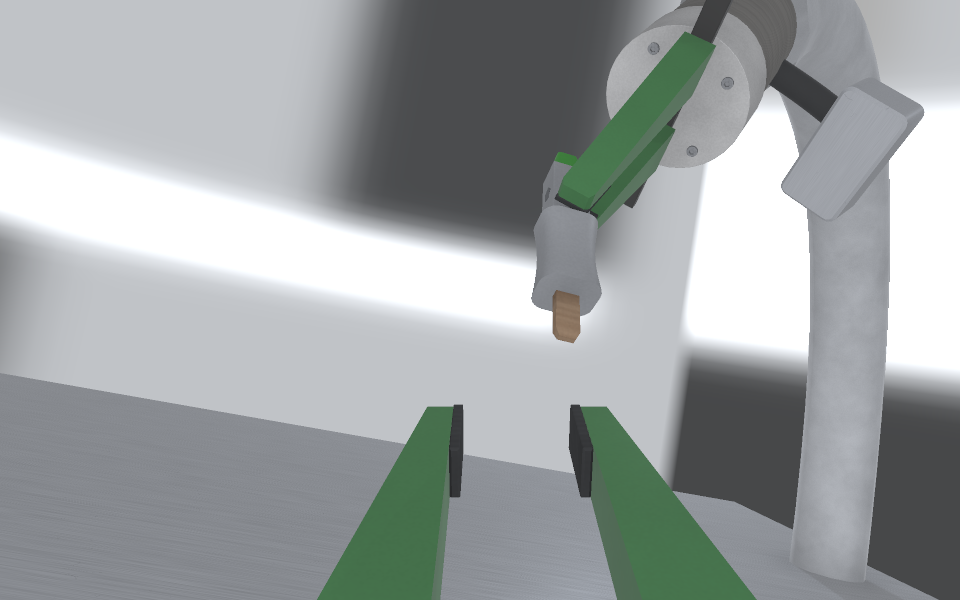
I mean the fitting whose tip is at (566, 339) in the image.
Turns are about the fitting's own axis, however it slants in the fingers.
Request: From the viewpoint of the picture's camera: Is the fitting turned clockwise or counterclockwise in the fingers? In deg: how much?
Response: Clockwise, 5°
